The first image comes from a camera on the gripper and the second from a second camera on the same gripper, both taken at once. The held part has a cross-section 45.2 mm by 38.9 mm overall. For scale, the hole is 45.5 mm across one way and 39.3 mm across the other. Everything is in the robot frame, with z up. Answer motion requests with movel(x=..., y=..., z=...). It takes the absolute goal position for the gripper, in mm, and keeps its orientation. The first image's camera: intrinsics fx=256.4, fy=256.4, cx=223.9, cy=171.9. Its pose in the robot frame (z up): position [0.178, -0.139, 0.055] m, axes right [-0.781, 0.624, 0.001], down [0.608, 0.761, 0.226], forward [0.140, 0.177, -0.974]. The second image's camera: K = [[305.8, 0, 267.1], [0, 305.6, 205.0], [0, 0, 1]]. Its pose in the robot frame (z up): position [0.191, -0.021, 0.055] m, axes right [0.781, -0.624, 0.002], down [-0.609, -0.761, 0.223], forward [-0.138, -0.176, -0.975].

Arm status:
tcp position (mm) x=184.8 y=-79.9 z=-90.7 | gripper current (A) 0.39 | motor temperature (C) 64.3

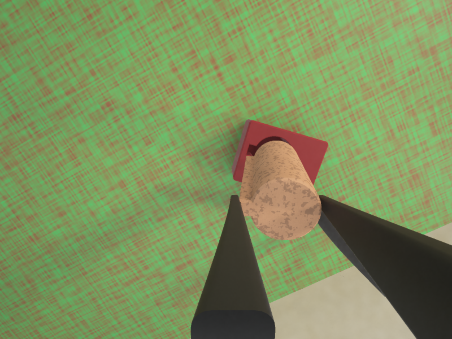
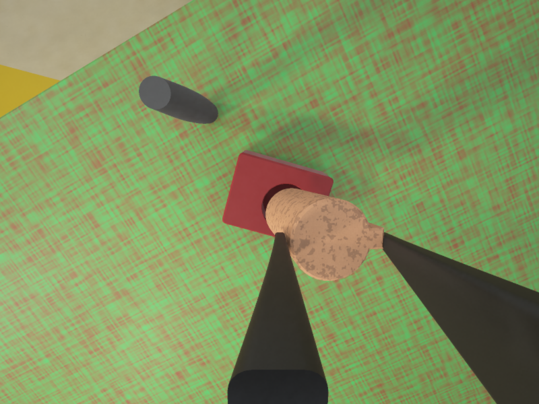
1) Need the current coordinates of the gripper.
x=184.8 y=-79.9 z=-90.7
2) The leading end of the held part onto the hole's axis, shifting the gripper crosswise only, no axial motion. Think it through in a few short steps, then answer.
Now at x=184.8 y=-79.9 z=-90.7
Move by x=-2.3 y=1.2 z=0.0
x: 184.8 - 2.3 = 182.5
y: -79.9 + 1.2 = -78.7
z: -90.7 + 0.0 = -90.7
Answer: movel(x=182.5, y=-78.7, z=-90.7)
